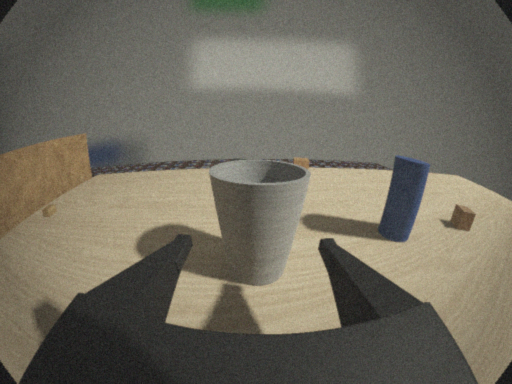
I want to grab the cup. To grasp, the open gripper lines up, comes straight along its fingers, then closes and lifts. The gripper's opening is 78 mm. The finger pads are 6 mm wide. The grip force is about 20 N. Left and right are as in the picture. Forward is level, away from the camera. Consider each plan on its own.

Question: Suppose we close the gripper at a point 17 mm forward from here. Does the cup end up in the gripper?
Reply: No.

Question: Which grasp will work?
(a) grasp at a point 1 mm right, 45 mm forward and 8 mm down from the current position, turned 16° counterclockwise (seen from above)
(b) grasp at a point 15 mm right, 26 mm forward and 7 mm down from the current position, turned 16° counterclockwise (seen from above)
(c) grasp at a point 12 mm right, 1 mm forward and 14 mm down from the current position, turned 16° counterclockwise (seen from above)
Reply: (a)

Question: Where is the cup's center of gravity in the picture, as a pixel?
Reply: [258, 226]
